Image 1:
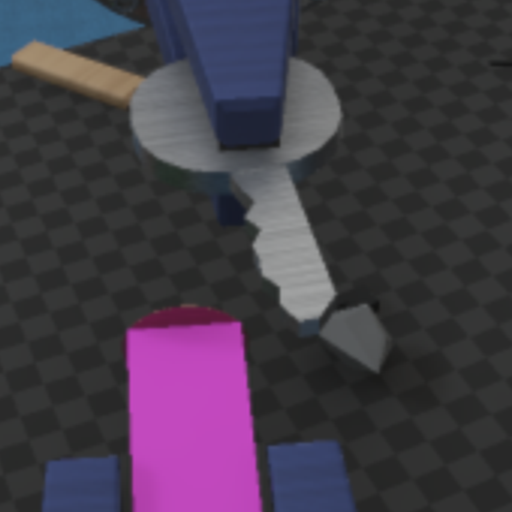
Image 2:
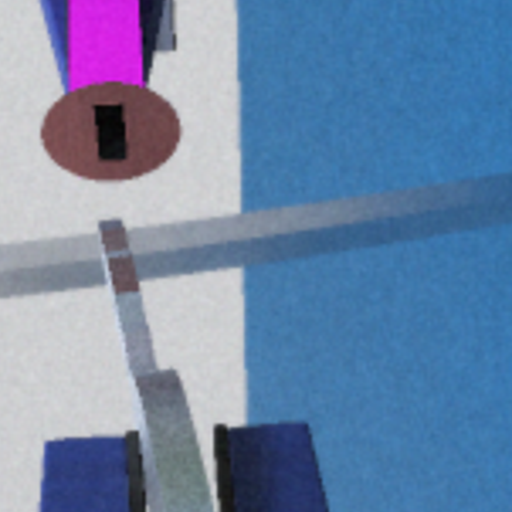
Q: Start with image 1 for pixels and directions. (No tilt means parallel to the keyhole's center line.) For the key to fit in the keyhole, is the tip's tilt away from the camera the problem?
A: No

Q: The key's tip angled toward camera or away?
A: toward

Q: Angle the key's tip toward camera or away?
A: away

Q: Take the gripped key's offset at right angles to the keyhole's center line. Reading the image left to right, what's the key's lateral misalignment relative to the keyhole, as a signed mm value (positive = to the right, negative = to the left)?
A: +12.9 mm

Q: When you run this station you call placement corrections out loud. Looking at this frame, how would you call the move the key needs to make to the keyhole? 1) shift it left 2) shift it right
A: 1

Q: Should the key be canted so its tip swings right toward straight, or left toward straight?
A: Left
